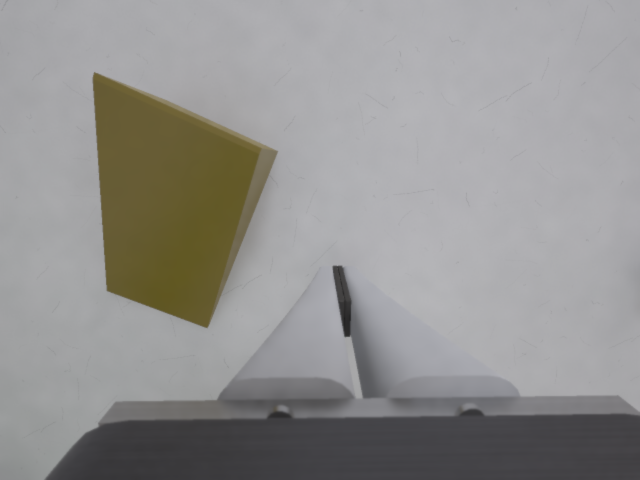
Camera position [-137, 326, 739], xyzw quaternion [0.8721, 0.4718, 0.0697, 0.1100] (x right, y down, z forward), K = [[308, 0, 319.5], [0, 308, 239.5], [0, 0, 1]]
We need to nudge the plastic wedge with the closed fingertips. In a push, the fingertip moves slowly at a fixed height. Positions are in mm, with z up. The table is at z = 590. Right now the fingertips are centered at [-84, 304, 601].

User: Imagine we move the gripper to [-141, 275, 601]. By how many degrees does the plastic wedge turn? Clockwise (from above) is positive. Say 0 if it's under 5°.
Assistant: 0
